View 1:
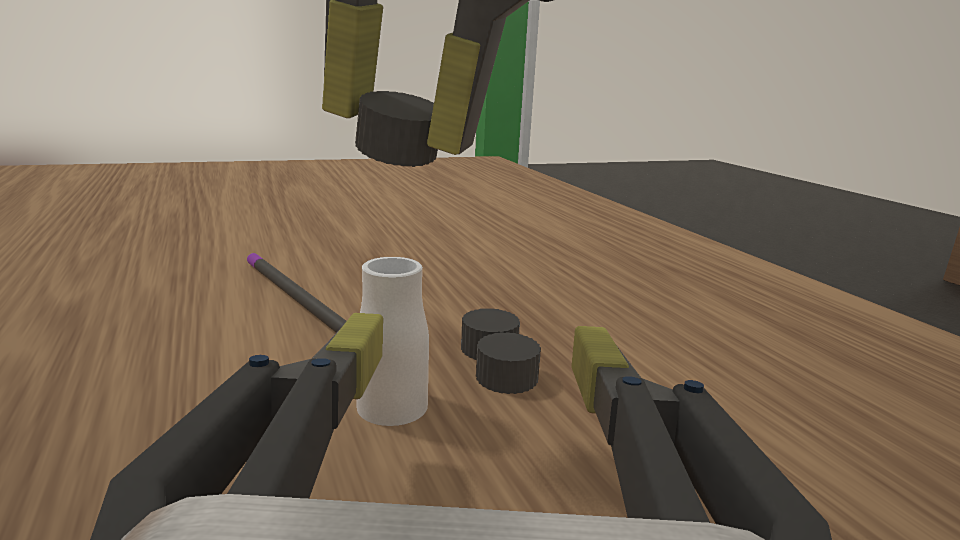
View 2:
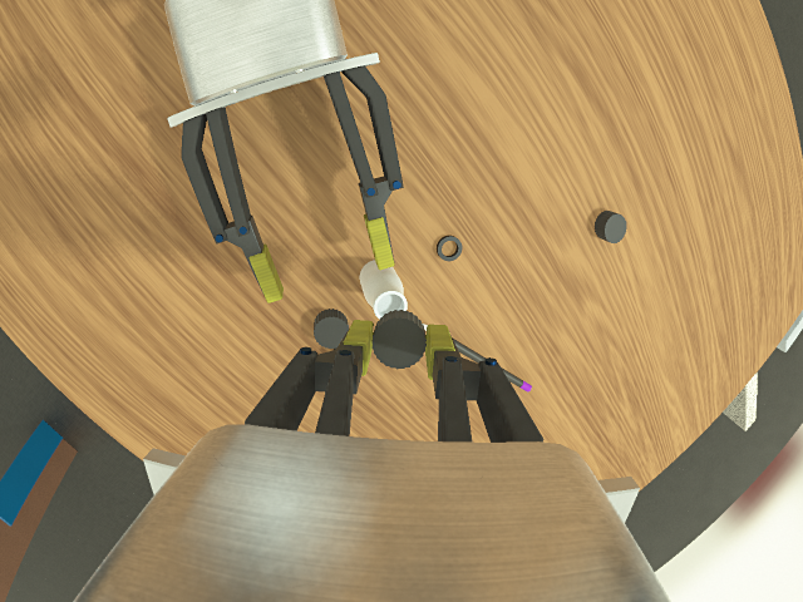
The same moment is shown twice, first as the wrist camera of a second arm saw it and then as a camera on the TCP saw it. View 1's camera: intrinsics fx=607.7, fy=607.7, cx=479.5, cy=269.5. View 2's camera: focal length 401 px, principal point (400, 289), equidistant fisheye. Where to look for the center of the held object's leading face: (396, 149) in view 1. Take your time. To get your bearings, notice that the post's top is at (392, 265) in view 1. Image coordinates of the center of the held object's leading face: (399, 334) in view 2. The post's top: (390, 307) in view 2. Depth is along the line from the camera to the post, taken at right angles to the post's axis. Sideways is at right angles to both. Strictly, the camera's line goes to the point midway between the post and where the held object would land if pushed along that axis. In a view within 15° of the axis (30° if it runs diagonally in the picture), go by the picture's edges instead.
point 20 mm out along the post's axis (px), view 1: (392, 210)
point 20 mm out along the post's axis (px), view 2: (396, 321)
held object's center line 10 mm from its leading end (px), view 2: (399, 340)
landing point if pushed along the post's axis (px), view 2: (386, 303)
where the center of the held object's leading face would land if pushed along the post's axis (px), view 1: (396, 268)
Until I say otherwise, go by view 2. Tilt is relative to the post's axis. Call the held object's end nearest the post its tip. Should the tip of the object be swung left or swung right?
It should be swung left.
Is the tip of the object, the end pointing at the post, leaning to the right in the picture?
Yes
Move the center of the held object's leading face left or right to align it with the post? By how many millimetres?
right, 1 mm
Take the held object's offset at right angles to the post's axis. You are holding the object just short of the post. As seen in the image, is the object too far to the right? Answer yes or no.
No
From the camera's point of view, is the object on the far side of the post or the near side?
The near side
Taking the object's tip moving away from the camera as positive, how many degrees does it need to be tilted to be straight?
-13.0°
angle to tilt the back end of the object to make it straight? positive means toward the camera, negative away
-13.0°
